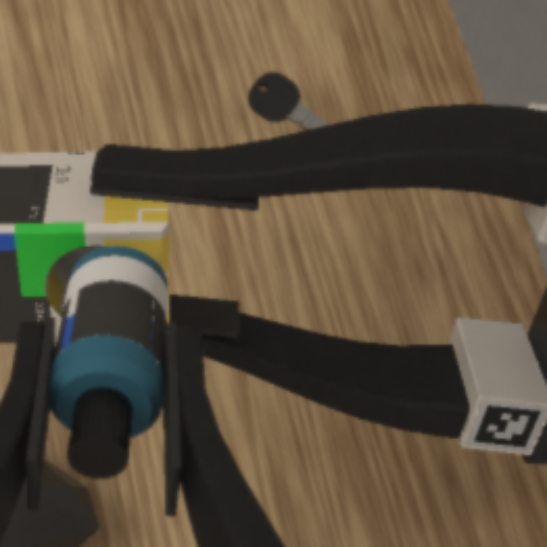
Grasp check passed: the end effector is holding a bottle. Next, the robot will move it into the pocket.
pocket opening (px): (97,288)
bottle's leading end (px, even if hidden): (119,281)
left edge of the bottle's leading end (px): (79,278)
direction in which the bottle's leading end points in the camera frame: [0.07, -0.58, 0.81]
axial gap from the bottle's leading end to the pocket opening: 4 mm
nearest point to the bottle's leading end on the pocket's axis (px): (96,298)
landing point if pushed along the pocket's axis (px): (119,271)
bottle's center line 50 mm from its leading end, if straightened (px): (112,456)

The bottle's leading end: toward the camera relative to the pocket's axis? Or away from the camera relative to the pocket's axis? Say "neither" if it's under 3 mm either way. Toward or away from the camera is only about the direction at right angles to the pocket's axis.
toward

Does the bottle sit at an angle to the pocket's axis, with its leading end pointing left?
no

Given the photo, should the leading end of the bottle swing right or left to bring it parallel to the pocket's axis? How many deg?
left, 3°
